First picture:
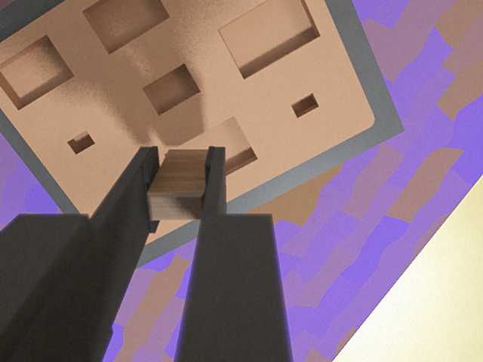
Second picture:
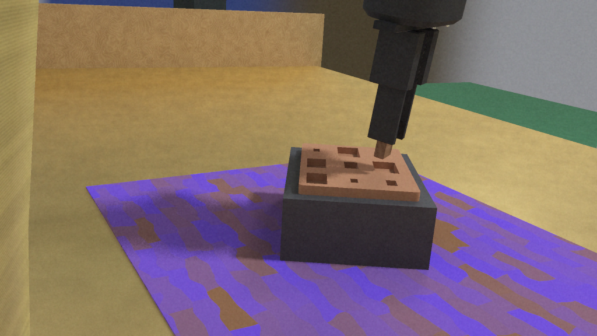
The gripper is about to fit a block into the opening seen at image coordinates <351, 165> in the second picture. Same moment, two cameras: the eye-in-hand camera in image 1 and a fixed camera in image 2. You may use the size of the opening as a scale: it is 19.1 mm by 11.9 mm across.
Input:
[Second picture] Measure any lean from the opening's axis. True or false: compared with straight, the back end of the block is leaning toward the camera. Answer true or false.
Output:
true
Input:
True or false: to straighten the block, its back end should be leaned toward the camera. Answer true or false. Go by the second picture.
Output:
false
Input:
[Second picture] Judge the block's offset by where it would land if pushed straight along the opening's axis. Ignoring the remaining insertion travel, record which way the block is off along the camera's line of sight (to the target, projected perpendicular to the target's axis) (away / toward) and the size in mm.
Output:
Toward, 2.0 mm
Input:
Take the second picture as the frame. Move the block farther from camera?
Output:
Yes
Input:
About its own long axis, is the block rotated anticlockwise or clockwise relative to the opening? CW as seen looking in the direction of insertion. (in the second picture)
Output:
clockwise
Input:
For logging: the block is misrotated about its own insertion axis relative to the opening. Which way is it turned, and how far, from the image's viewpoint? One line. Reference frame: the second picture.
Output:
clockwise 29 degrees
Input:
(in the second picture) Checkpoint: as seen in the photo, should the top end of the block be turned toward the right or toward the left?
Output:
left
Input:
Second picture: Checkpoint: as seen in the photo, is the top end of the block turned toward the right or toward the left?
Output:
right
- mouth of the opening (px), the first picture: (171, 90)
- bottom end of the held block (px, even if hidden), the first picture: (191, 159)
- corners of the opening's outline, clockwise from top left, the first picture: (141, 88), (184, 63), (200, 91), (158, 115)
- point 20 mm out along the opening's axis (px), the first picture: (161, 94)
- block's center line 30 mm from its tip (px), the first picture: (179, 197)
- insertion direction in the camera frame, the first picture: [-0.02, -0.32, 0.95]
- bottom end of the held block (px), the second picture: (381, 156)
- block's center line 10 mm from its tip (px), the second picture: (384, 145)
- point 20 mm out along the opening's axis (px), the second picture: (352, 143)
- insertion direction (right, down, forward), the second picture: [-0.06, 0.95, 0.30]
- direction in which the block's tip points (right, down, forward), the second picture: [-0.15, 0.91, 0.38]
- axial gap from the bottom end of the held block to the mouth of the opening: 11.3 mm
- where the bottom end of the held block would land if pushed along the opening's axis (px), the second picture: (380, 168)
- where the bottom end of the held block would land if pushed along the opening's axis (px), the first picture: (194, 152)
